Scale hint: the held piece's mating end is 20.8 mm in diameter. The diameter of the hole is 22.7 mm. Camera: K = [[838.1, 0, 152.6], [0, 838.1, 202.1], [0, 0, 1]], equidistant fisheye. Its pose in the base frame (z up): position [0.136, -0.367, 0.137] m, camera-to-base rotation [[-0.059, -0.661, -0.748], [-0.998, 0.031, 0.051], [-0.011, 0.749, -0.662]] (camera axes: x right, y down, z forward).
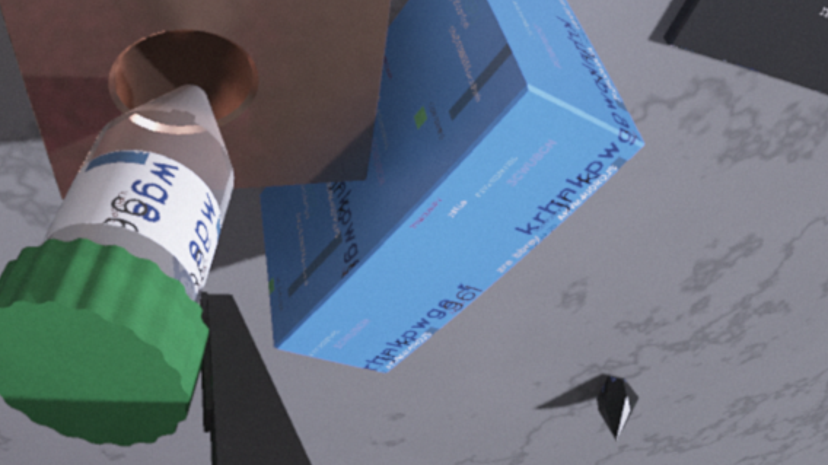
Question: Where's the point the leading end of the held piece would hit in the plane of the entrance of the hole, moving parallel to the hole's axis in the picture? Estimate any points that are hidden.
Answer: (190, 83)

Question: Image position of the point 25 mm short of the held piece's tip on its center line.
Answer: (150, 198)

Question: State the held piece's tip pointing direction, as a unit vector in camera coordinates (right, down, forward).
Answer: [0.26, -0.64, 0.72]

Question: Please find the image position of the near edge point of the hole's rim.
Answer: (181, 33)

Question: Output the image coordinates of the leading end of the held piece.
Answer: (191, 98)

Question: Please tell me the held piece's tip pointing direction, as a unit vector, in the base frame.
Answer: [-0.13, -0.24, -0.96]

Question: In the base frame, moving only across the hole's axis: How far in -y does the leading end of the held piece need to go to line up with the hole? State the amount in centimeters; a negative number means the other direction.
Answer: -0.11

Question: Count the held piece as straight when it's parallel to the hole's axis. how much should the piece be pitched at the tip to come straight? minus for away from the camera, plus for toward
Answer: +13.2°

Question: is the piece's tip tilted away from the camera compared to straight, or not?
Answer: yes

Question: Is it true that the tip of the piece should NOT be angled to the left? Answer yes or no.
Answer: no

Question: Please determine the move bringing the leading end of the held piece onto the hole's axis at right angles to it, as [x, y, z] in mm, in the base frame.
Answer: [-0.4, 1.1, 0.0]

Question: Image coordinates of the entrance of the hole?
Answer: (183, 84)

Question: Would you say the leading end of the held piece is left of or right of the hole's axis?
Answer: Right

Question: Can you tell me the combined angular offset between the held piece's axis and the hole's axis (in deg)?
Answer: 19.3
